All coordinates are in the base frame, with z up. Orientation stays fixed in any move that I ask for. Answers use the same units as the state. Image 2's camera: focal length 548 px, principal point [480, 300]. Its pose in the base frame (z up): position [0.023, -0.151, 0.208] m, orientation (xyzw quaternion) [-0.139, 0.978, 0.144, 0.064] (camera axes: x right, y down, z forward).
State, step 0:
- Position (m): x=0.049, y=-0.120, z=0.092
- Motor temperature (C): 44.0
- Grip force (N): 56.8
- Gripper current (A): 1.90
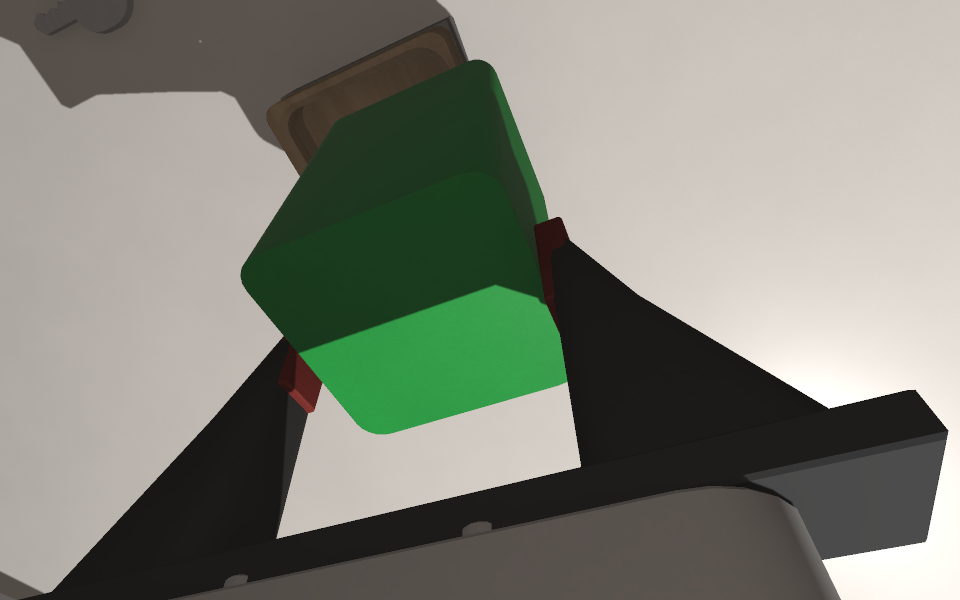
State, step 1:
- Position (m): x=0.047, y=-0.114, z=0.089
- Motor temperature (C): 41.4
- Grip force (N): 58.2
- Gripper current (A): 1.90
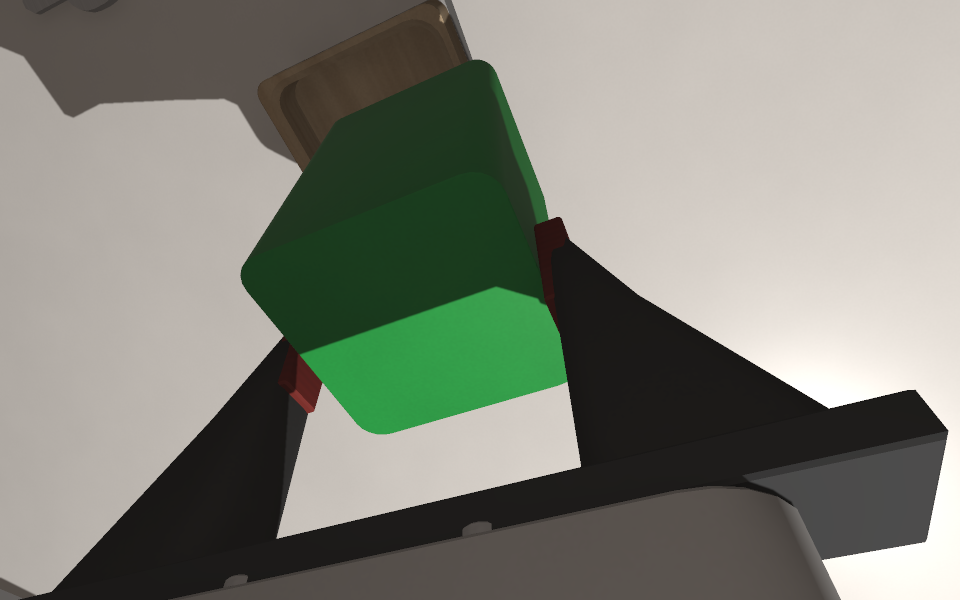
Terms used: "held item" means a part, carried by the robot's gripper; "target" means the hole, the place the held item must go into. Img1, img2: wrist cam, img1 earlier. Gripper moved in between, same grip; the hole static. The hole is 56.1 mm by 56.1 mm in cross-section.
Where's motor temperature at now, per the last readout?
41.4 C
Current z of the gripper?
0.089 m
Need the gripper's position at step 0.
x=0.049, y=-0.120, z=0.092
